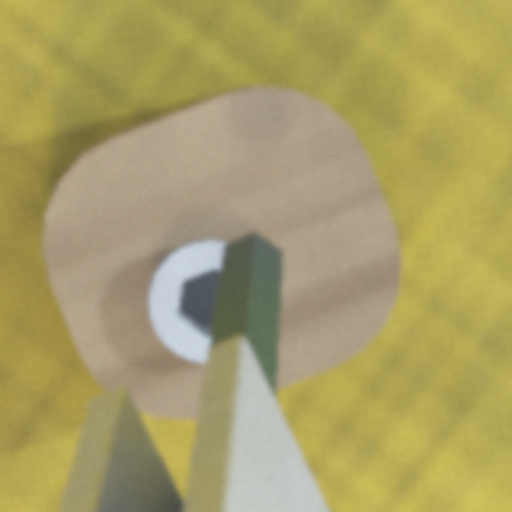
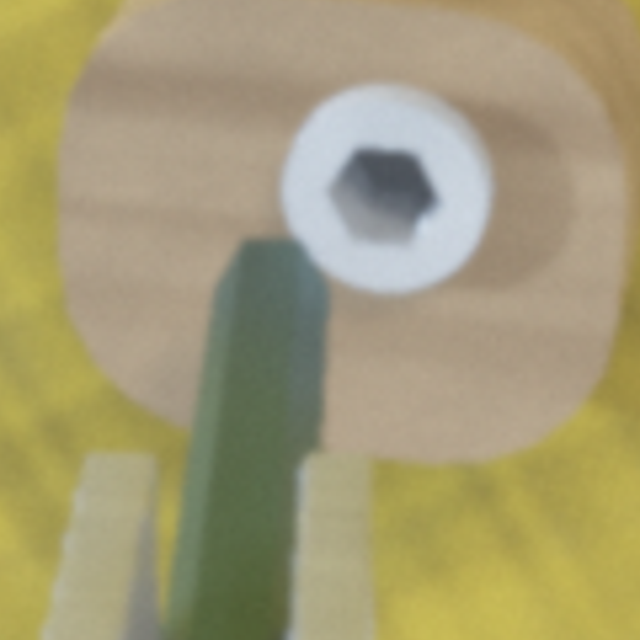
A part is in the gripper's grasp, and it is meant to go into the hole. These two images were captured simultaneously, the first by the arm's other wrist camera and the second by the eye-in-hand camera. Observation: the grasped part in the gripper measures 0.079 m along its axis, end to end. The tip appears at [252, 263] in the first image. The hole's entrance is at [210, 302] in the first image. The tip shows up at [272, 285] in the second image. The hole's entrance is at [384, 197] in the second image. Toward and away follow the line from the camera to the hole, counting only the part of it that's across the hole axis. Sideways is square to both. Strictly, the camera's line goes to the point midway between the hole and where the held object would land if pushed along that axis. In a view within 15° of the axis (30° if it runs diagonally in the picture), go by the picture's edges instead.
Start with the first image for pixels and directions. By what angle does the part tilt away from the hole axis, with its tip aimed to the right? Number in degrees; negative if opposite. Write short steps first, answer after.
Tip at [252, 263]
20 mm back along its center line: [246, 324]
If it were straight, that would be at [265, 283]
The difference has a component of 18.9 px to the left
At about 10.79 px/mm, that's 18.9 / 10.79 = 1.8 mm
Its rear end leans asin(1.8 / 20) = 5° that way, so its tip points to the right
So: +5
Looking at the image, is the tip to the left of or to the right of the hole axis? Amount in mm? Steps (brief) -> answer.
Tip at [252, 263], hole at [210, 302]
Gap along the axis ≈ 8.1 mm
Pushed straight in, it lands at [247, 256]
Its miss has a component of 37.5 px to the right
Scale that way ≈ 9.54 px/mm
Offset = 37.5 / 9.54 = 3.9 mm
So: right, 3.9 mm
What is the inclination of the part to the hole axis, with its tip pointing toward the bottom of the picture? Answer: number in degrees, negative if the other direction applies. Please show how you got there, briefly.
Tip at [252, 263]
20 mm back along its center line: [246, 324]
If it were straight, that would be at [265, 283]
The difference has a component of 42.1 px toward the bottom of the picture
At about 10.75 px/mm, that's 42.1 / 10.75 = 3.9 mm
Its rear end leans asin(3.9 / 20) = 11° that way, so its tip points toward the top of the picture
So: -11
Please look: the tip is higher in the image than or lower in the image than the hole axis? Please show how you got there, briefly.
Tip at [252, 263], hole at [210, 302]
Gap along the axis ≈ 8.1 mm
Pushed straight in, it lands at [247, 256]
Its miss has a component of 45.5 px toward the top of the picture
Scale that way ≈ 9.51 px/mm
Offset = 45.5 / 9.51 = 4.8 mm
So: higher
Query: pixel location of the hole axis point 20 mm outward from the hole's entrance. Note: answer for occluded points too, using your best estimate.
[218, 324]
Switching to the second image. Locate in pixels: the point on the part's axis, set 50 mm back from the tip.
[242, 575]
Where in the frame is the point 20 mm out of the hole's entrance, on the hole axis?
[327, 332]
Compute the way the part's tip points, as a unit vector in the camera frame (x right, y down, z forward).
[0.00, -0.35, 0.94]
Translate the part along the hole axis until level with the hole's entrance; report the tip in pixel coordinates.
[296, 232]
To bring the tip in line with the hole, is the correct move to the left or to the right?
right
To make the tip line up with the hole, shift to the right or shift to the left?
right
